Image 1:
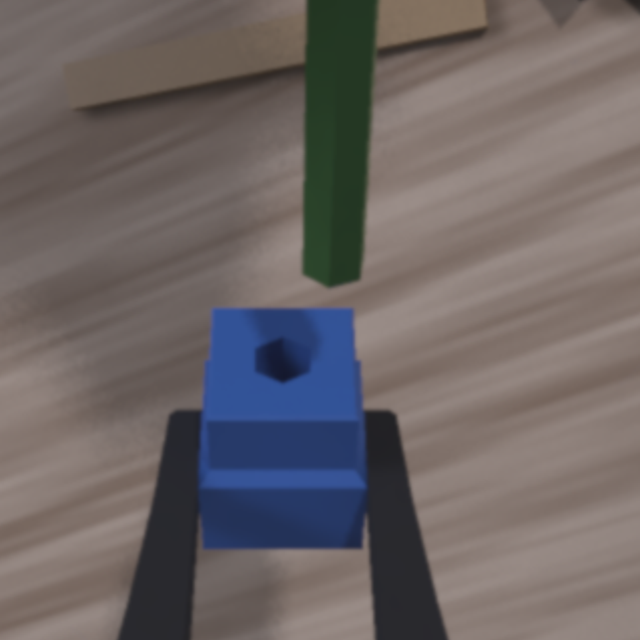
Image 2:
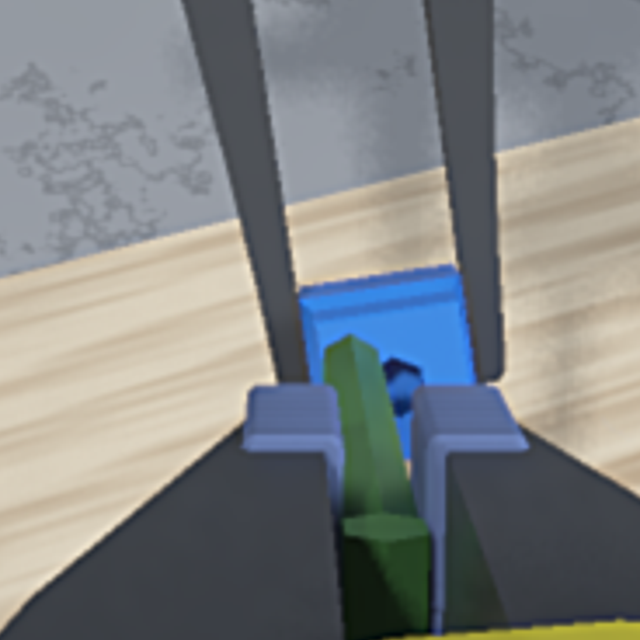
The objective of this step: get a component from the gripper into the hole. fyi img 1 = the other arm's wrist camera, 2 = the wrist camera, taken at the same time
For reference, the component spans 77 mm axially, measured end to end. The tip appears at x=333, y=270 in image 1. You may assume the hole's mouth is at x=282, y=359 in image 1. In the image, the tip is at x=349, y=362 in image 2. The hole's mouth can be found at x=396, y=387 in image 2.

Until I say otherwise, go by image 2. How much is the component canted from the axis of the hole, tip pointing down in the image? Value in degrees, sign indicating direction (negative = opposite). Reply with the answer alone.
-2.1
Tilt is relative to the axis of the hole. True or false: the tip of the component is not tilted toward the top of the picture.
False
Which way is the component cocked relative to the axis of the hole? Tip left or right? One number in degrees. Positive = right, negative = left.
-0.3
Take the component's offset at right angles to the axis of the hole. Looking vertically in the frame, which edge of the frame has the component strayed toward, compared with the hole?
The top edge
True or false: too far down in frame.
False
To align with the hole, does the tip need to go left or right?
Right
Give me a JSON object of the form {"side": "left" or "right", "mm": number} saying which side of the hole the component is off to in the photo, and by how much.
{"side": "left", "mm": 6.5}
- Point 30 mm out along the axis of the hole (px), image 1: x=282, y=158
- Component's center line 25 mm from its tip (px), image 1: x=341, y=56
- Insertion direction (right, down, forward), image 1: [0.00, 0.64, 0.77]
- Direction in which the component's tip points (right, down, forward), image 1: [0.00, 0.67, 0.74]
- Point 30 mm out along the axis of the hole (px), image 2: x=411, y=439
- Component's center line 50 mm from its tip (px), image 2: x=370, y=484
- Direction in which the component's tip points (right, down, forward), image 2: [0.00, -0.25, 0.97]
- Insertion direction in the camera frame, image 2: [0.01, -0.21, 0.98]
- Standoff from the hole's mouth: 21.5 mm
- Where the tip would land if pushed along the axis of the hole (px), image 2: x=344, y=332
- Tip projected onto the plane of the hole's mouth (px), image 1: x=327, y=406
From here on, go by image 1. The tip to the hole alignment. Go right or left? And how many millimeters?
Left, 5.5 mm
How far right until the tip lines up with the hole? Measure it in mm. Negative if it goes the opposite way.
-5.5
